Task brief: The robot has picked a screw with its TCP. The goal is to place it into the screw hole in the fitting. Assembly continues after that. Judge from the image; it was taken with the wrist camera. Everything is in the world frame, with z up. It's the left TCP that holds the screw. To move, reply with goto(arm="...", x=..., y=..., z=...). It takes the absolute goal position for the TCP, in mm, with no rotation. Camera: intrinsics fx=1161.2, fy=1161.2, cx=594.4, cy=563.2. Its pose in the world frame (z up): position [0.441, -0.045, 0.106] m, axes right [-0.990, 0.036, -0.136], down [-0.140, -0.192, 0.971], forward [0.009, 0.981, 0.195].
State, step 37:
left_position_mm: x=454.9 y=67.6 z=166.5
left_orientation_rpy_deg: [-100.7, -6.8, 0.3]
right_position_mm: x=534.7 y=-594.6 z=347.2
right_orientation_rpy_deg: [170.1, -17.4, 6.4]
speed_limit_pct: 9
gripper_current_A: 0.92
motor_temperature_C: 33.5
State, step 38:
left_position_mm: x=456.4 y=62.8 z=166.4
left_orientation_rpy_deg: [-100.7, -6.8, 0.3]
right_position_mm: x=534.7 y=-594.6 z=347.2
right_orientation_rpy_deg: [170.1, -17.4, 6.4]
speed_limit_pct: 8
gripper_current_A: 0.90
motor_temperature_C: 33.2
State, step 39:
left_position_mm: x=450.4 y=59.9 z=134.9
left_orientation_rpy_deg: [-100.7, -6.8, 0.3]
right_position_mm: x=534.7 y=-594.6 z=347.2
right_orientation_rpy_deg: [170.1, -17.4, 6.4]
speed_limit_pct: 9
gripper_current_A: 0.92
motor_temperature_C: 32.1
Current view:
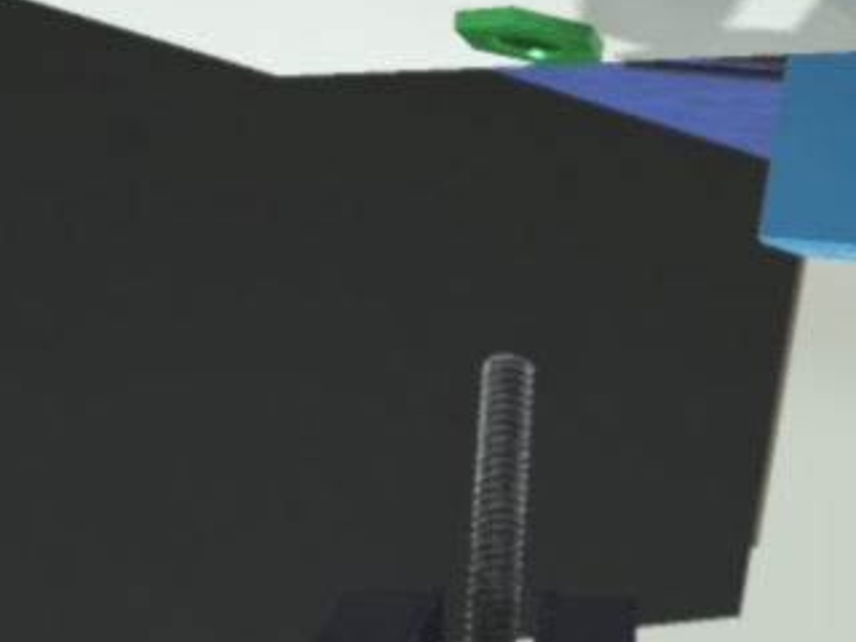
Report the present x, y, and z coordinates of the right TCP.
x=534.7 y=-594.6 z=347.2
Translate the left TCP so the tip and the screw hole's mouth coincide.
goto(arm="left", x=451.9, y=58.9, z=105.8)
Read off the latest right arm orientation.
[170.1, -17.4, 6.4]
